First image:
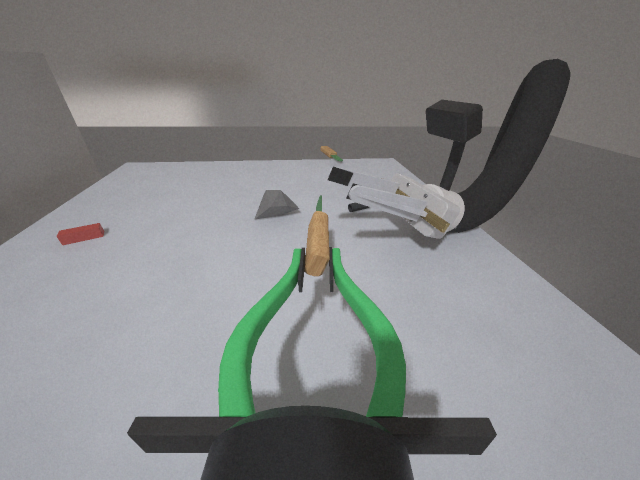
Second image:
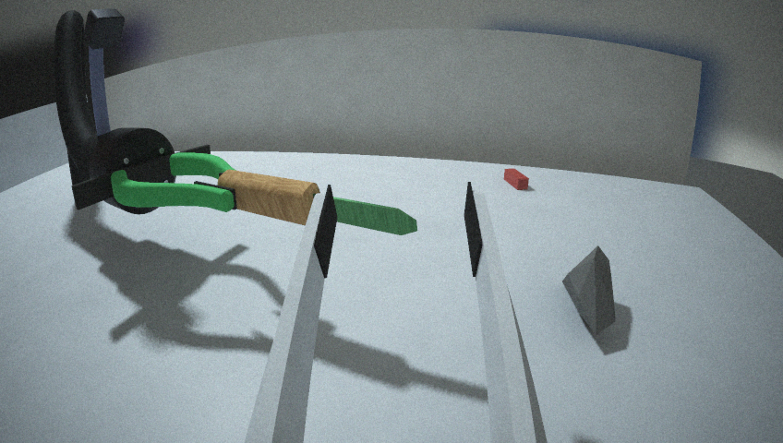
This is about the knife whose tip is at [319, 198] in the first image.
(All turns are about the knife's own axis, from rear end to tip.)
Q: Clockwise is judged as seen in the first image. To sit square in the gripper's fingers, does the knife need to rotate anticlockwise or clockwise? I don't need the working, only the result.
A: anticlockwise

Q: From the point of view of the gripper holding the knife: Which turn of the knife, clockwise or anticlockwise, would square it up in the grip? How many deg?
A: anticlockwise, 21 degrees

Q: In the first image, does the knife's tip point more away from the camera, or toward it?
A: away
